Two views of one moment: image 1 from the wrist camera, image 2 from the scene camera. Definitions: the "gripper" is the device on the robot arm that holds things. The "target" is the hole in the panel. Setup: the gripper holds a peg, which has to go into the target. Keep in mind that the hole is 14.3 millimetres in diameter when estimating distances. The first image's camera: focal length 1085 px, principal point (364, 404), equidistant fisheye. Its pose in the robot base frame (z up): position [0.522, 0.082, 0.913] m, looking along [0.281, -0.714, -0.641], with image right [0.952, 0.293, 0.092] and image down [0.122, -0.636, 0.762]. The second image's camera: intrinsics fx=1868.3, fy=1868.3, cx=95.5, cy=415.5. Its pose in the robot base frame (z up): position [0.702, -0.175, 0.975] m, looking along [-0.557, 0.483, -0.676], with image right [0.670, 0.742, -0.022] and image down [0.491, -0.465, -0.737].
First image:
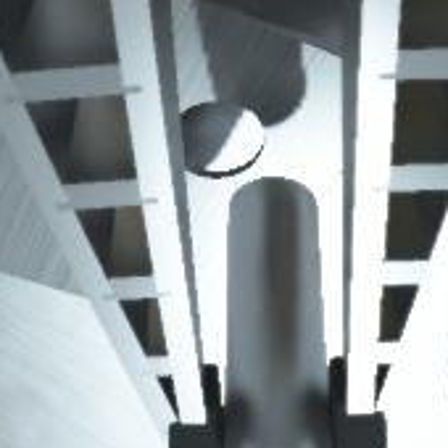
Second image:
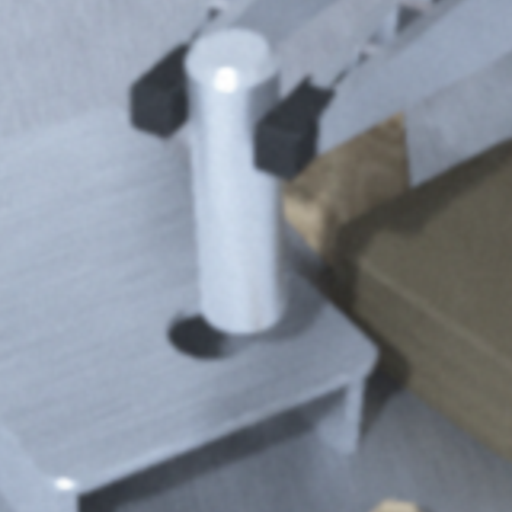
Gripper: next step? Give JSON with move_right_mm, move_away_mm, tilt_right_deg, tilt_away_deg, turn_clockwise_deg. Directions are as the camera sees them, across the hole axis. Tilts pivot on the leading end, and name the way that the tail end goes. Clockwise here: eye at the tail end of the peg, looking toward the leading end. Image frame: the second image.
{"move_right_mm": -5.2, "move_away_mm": 7.1, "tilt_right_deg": 4, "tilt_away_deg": 4, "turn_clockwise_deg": 0}

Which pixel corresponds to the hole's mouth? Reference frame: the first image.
(216, 140)

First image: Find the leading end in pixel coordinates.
(272, 200)

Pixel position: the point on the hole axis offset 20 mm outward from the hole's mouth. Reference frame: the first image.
(215, 228)

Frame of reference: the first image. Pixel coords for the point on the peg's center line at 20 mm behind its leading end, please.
(274, 307)

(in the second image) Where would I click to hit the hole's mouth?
(210, 331)

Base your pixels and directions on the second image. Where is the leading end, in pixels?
(244, 312)

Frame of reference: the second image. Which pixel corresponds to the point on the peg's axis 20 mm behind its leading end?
(239, 212)

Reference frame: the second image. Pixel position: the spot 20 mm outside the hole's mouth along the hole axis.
(213, 231)

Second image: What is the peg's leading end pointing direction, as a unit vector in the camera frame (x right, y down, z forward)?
[0.09, 0.69, 0.72]

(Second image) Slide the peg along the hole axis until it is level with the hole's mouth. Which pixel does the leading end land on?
(242, 361)

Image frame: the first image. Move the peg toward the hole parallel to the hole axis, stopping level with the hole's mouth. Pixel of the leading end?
(270, 158)

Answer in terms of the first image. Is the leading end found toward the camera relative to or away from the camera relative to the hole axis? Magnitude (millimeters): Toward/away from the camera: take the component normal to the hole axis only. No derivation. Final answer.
Away, 3.6 mm

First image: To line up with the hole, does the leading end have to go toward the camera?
Yes
